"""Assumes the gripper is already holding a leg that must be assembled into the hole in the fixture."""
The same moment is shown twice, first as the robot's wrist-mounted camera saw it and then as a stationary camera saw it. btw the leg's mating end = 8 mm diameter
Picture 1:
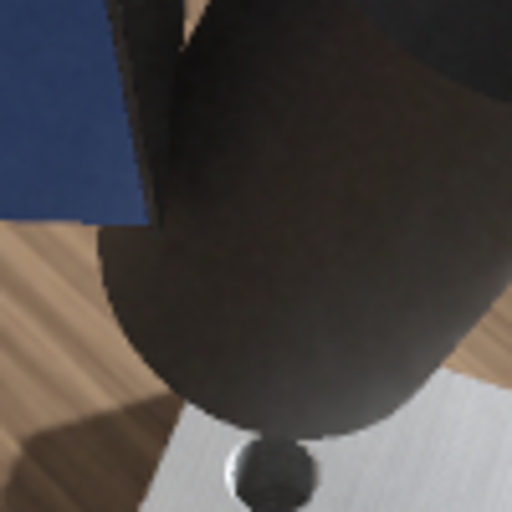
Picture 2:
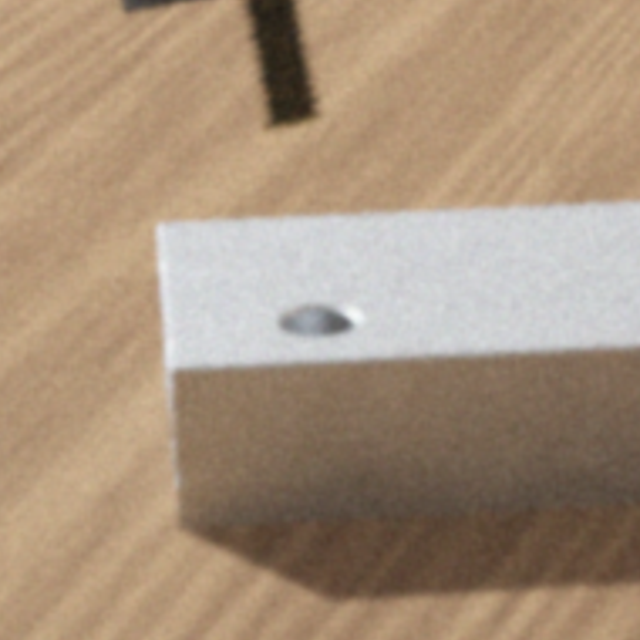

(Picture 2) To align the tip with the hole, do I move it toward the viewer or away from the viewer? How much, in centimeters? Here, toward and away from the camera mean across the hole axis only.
away, 0.47 cm

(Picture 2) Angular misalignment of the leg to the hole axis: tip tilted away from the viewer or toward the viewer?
toward

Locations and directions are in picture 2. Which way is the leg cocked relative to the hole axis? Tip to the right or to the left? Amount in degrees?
right, 9°

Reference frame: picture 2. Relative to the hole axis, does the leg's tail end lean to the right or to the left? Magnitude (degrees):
left, 9°
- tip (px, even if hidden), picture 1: (227, 338)
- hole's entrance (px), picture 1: (273, 472)
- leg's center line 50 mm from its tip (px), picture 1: (418, 59)
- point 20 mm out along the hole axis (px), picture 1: (266, 400)
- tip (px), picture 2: (295, 125)
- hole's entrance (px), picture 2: (318, 320)
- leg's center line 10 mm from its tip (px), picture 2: (278, 40)
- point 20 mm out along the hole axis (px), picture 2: (312, 165)
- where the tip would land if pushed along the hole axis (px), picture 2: (303, 336)
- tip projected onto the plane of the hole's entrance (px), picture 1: (241, 441)
